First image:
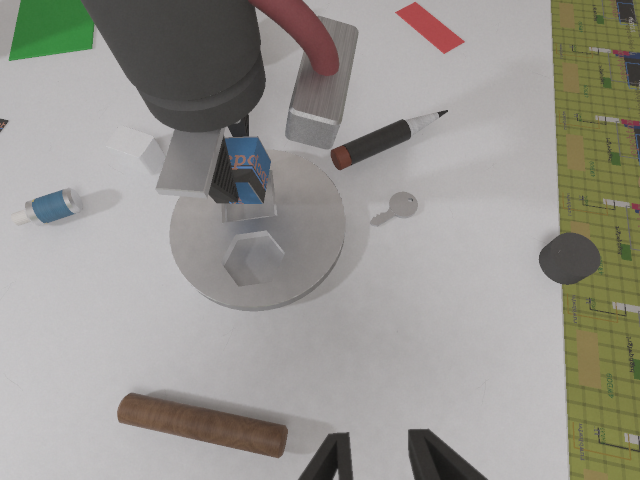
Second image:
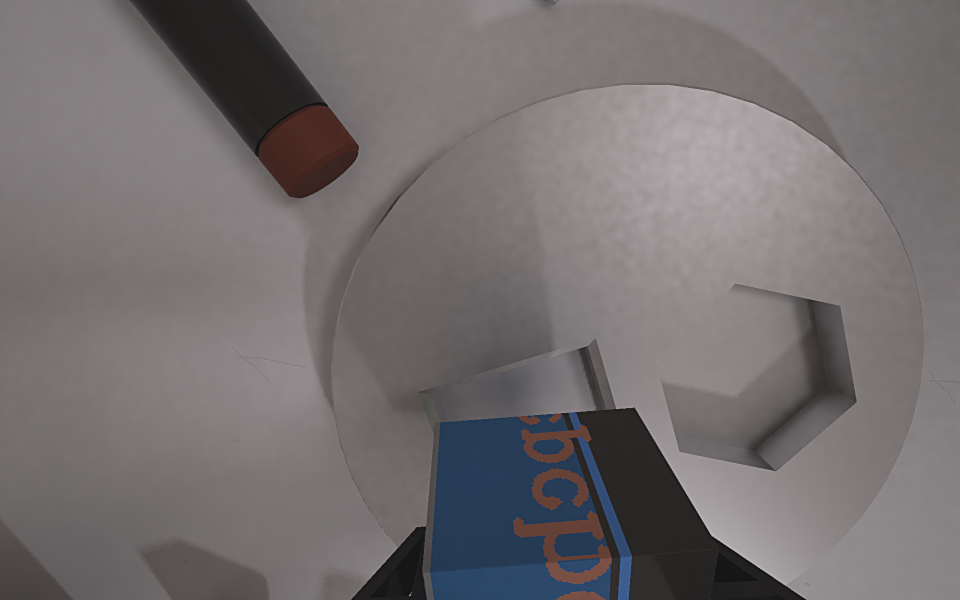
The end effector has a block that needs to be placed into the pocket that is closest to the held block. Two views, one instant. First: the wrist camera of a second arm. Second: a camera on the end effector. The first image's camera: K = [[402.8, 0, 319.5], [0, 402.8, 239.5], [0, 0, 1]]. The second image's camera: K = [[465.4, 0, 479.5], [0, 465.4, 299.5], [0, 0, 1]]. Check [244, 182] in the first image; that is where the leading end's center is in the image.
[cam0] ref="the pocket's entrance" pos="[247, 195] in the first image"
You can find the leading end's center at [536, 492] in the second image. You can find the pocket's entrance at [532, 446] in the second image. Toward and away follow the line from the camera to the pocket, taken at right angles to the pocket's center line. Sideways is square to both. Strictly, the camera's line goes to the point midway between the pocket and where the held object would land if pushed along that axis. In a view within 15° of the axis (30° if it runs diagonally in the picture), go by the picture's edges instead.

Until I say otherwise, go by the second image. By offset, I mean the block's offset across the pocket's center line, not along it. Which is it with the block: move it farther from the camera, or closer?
Move it farther from the camera, 1 mm.

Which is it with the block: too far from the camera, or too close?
Too close to the camera, 1 mm.

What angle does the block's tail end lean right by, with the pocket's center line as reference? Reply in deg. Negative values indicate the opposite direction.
1.3

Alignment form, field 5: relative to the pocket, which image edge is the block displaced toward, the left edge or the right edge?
Left edge

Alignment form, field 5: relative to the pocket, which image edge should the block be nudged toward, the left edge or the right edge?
Right edge

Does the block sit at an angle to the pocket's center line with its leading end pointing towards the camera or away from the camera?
Towards

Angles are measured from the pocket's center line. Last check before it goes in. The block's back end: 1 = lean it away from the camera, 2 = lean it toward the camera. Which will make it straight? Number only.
2

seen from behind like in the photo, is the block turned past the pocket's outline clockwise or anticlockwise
clockwise

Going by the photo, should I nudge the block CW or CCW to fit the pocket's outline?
Nudge it 14.5° CCW.
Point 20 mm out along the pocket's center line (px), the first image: [242, 181]
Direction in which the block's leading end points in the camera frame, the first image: [0.19, 0.38, 0.90]
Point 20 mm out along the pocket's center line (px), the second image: [542, 500]
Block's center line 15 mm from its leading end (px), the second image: [550, 560]
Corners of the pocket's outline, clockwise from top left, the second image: [429, 397], [589, 348], [631, 493], [480, 534]
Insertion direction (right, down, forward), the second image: [0.02, -0.21, 0.98]
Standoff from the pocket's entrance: 18 mm
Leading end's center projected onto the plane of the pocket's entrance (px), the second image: [528, 443]
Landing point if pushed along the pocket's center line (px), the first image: [249, 194]
